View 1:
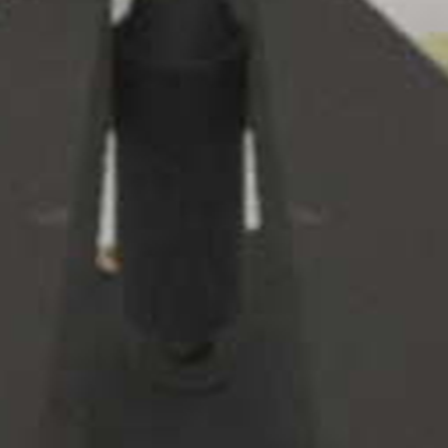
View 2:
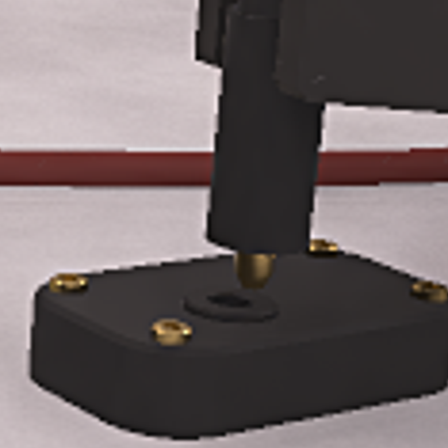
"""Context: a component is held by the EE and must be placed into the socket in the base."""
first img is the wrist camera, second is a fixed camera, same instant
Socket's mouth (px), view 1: [188, 342]
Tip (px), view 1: [179, 344]
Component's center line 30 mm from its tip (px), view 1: [179, 61]
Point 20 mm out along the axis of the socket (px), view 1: [188, 162]
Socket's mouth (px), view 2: [230, 299]
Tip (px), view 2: [252, 286]
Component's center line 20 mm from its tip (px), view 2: [269, 122]
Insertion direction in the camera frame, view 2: [-0.07, 0.95, 0.31]
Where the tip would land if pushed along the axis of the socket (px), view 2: [250, 300]
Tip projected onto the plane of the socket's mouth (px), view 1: [179, 360]
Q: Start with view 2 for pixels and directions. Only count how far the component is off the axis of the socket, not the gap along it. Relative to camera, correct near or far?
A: Near
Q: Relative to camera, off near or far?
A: Far
